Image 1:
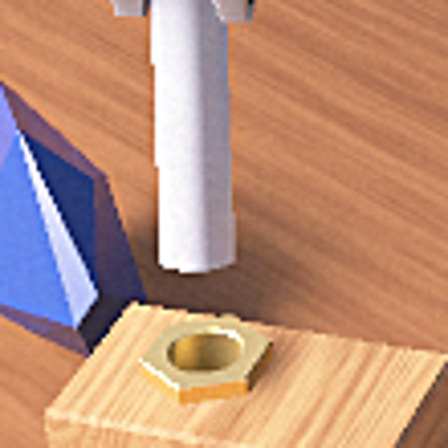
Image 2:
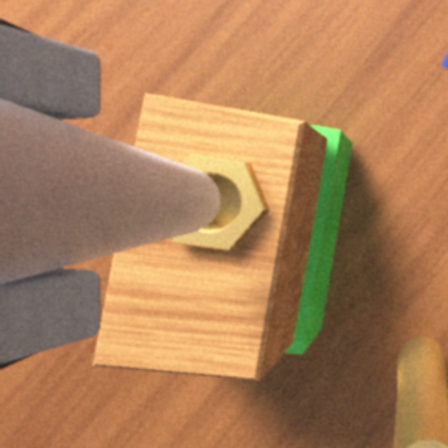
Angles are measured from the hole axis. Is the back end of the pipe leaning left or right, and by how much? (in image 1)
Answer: Right, 5°
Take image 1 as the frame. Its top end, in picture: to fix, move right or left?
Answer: left
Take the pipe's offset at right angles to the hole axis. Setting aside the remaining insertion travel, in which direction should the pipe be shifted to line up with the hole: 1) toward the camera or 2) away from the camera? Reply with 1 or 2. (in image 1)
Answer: 1
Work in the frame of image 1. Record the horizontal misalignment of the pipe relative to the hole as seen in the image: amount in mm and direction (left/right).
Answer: 1 mm right
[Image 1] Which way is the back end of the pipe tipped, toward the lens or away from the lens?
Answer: Away from the lens
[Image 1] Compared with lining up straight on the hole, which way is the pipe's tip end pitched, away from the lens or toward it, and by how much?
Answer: Toward the lens, 15°
